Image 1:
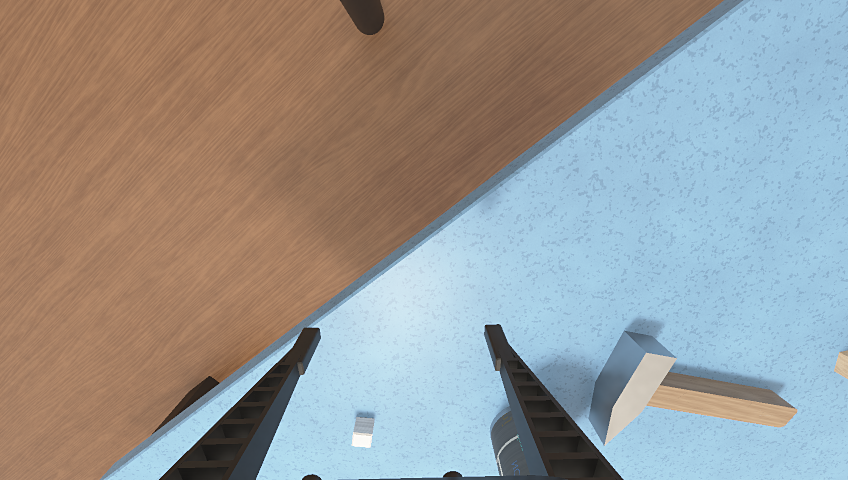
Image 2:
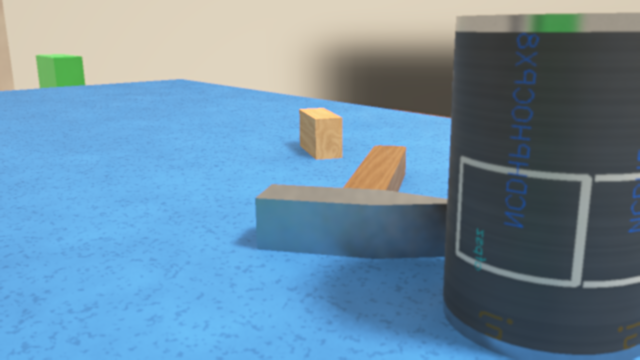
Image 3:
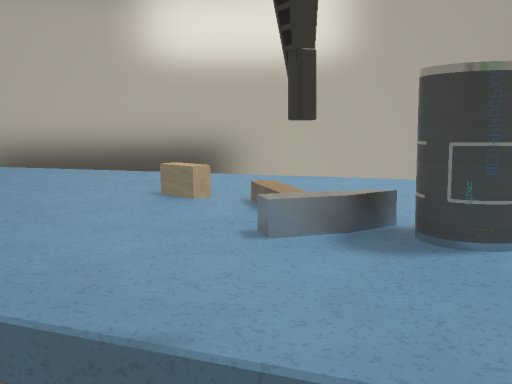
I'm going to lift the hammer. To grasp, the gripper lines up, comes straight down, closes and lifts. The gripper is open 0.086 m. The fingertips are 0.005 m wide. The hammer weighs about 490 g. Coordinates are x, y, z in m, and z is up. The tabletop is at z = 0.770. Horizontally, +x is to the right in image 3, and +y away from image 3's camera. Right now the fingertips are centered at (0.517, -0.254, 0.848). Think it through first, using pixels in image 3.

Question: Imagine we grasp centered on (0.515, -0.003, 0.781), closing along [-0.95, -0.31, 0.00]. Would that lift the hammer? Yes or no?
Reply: Open fingertips: (252, 210) and (354, 203)
Their height above the table: 0.011 m
Way in: clear.
The fingers overlap it by 0.009 m from their tips.
Width at the pads: 0.023 m
Once gripped, the pads press on it head-on.
Weight: about 490 g
Center of mass: (315, 211), 0.030 m horizontally from the middle of where it's gripped
The pads can hold that.
Answer: Yes
